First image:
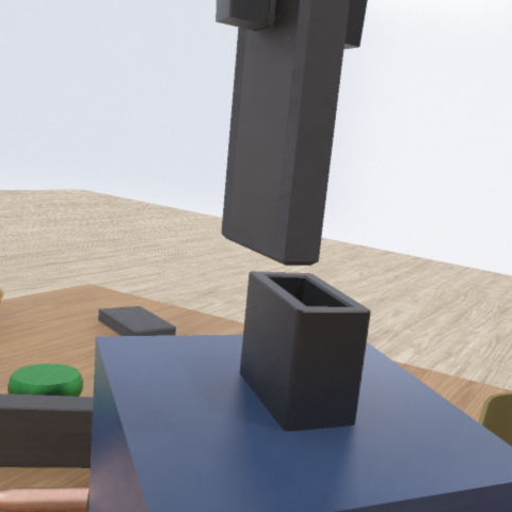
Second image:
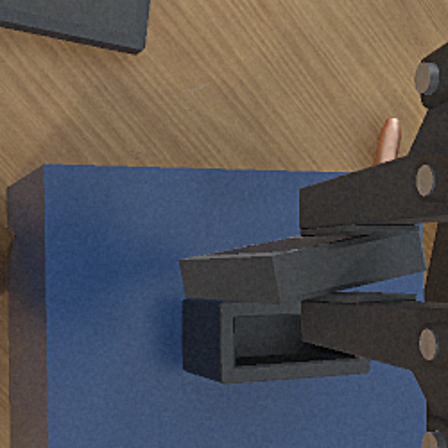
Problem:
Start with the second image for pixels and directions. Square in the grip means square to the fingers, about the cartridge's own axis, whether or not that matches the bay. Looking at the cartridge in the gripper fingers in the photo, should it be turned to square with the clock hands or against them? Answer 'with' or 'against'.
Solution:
with
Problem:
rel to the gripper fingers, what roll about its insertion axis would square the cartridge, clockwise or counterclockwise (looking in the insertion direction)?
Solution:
clockwise
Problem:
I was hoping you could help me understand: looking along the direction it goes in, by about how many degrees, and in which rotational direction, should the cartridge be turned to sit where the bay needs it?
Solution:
10° clockwise
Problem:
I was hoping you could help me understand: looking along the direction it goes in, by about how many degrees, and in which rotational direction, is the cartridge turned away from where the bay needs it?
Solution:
10° counterclockwise
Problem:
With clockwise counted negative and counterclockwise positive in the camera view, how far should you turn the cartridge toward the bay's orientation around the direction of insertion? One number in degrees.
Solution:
-10°
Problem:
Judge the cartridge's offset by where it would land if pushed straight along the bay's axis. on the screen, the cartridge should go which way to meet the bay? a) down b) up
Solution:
a
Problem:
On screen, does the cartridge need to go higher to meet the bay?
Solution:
No
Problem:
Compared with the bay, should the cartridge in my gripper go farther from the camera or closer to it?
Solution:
It should go farther from the camera.
